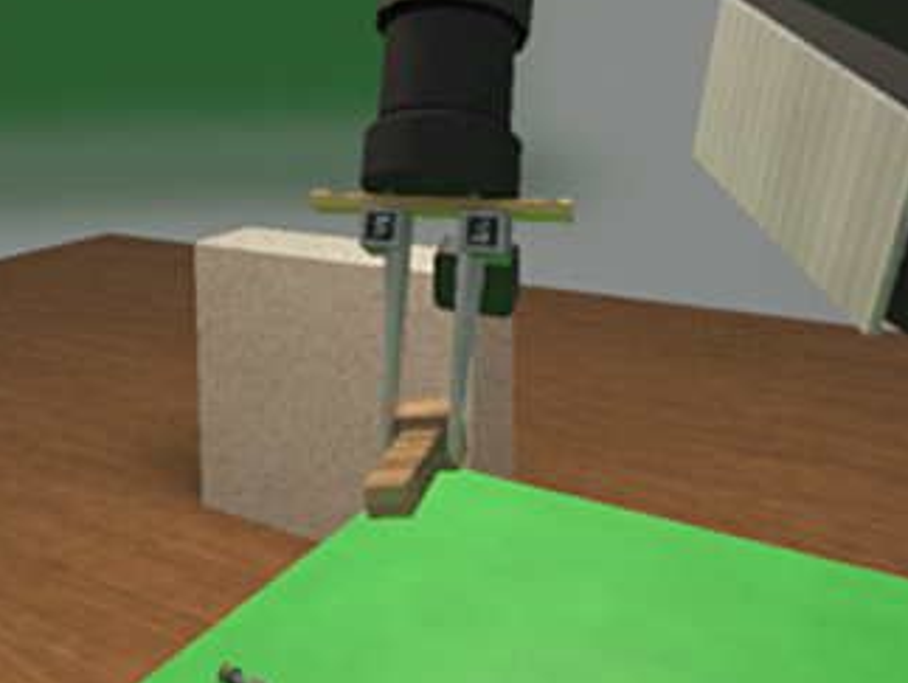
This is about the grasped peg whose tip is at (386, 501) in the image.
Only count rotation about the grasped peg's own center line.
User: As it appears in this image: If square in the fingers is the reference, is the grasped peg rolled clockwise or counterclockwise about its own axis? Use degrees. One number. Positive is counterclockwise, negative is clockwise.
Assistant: 11
